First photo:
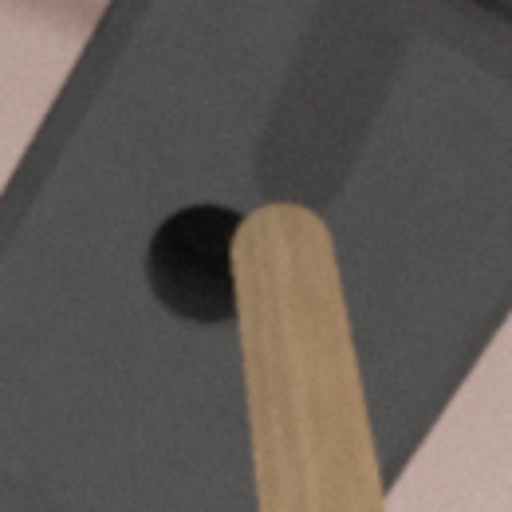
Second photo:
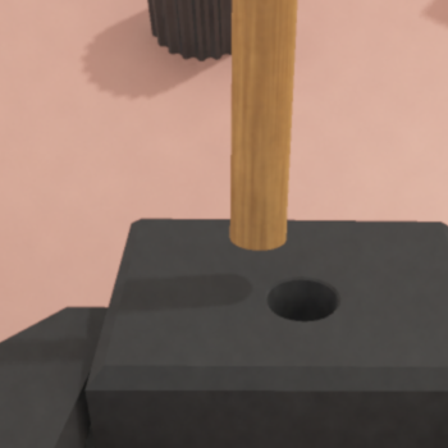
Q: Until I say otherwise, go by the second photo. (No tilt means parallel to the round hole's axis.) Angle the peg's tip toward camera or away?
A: away
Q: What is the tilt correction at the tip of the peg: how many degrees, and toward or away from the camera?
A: 6.0° away from the camera
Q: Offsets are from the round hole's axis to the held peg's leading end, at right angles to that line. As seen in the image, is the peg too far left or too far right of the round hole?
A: Too far left
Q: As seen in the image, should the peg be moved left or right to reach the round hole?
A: Right
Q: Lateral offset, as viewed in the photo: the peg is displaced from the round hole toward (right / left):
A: Left
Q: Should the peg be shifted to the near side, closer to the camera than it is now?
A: Yes
